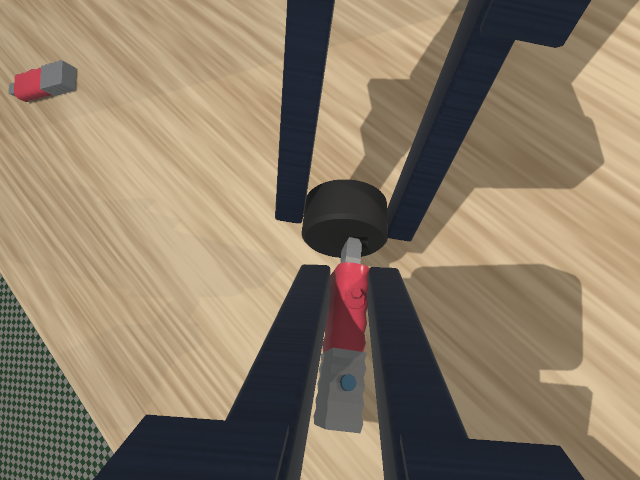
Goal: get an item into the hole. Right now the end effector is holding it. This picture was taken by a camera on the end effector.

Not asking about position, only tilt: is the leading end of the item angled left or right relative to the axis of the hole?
Right
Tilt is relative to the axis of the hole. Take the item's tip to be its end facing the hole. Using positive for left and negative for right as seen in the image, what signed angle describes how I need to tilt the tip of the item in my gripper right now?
3°
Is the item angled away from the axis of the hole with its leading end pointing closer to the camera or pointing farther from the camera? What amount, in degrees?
3° closer
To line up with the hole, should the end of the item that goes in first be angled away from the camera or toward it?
away
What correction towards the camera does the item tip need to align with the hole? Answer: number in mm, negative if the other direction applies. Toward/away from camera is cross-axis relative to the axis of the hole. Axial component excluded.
-2.3
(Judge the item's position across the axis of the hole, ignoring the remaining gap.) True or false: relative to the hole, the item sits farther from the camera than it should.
False
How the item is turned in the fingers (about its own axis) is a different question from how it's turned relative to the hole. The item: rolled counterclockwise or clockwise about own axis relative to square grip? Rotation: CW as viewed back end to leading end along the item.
Clockwise
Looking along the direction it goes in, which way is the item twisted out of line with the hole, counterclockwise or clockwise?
It's twisted 15° clockwise out of line.
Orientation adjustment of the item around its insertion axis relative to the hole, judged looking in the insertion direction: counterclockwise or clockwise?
counterclockwise
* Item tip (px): (351, 241)
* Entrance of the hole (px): (360, 243)
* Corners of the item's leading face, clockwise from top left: (349, 237), (358, 239), (354, 245), (345, 243)
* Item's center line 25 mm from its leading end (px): (346, 299)
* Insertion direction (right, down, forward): [0.06, -0.86, 0.50]
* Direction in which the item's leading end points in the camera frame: [0.11, -0.89, 0.45]
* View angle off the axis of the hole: 61°
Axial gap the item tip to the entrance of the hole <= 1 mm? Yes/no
Yes
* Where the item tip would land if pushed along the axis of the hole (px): (351, 240)
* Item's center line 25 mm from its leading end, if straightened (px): (350, 299)
